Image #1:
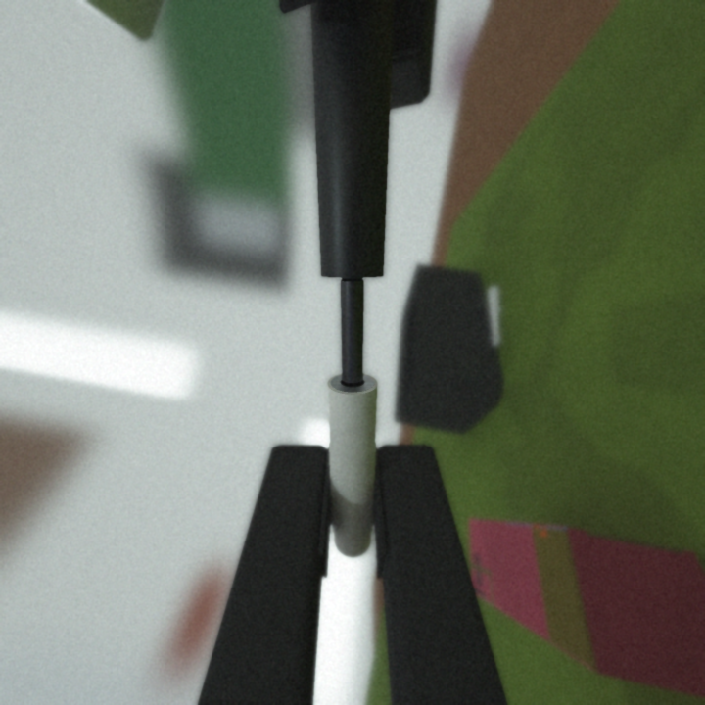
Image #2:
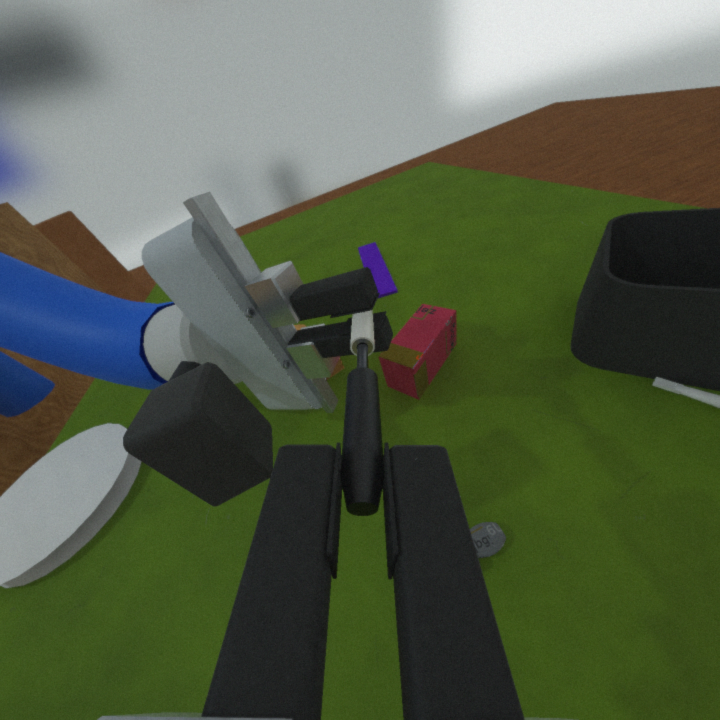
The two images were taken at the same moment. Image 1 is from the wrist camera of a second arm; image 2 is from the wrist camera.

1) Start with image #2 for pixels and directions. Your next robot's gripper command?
It's lined up and straight, so push it straight in.
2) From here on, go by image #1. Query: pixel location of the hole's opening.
(352, 382)
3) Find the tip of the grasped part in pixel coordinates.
(352, 381)
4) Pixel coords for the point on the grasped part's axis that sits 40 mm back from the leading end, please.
(352, 98)
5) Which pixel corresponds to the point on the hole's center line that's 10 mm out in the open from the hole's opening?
(352, 327)
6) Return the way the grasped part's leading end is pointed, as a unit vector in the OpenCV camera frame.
[0.00, 0.94, 0.33]
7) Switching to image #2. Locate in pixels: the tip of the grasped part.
(362, 347)
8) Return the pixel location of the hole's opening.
(362, 347)
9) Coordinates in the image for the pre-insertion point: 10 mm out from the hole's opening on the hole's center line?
(362, 363)
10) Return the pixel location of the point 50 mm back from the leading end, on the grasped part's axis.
(362, 474)
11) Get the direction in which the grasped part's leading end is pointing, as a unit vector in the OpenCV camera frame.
[0.01, -0.61, 0.79]
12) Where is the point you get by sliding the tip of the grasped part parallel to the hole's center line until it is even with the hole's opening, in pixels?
(362, 347)
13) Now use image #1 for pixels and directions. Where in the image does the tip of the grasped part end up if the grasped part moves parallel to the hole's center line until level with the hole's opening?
(352, 381)
